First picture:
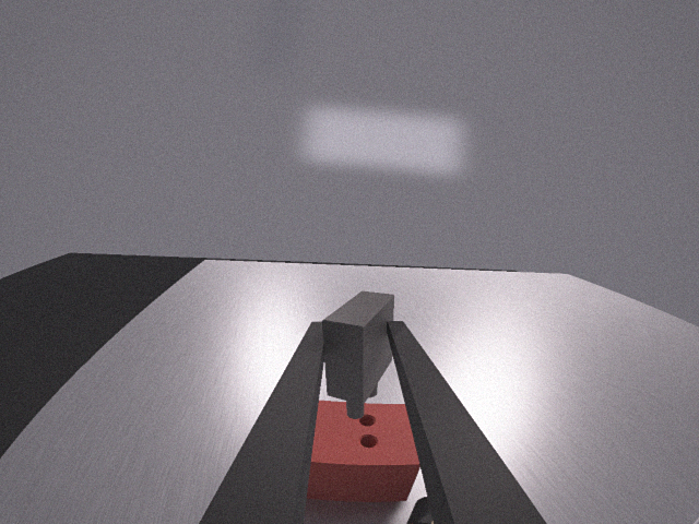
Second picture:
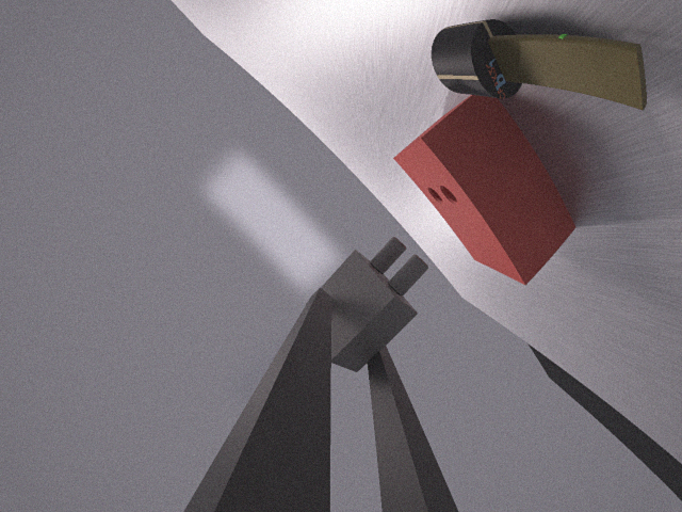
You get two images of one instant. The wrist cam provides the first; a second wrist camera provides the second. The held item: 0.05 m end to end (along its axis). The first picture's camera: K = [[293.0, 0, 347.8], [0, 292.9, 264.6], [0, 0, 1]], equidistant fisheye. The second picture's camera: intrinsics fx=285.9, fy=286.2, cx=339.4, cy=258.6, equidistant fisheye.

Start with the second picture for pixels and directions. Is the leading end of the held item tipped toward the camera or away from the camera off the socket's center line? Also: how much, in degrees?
toward, 2°

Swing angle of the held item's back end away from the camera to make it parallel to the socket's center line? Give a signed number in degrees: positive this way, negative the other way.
-2

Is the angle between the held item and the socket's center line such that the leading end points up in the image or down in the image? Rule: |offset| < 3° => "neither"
up

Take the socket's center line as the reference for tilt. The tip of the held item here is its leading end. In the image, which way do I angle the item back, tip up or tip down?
Tip down

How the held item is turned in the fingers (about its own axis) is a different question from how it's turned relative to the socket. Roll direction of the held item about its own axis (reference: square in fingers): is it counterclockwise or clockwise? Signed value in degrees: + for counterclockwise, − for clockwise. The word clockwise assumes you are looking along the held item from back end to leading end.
-25

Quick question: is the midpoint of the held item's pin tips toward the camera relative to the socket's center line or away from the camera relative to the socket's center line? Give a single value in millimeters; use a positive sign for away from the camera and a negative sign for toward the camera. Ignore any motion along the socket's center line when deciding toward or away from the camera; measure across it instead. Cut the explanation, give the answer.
-7.0

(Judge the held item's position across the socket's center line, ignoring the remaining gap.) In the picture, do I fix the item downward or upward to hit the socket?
Fix it upward in the picture.

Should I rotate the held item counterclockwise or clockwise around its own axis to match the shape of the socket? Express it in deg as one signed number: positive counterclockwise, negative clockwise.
25

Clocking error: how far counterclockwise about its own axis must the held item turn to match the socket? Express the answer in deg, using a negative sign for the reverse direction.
25
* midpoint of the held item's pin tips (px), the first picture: [362, 403]
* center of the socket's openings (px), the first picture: [367, 430]
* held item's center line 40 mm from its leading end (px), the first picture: [362, 328]
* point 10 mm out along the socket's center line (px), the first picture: [370, 417]
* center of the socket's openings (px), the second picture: [441, 195]
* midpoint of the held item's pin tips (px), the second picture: [410, 250]
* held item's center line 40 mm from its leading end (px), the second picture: [344, 321]
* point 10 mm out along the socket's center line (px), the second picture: [425, 210]
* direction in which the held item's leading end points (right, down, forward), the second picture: [0.66, -0.74, -0.15]
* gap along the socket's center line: 26.9 mm
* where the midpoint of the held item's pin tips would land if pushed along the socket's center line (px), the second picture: [458, 206]
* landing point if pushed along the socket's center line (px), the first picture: [357, 441]
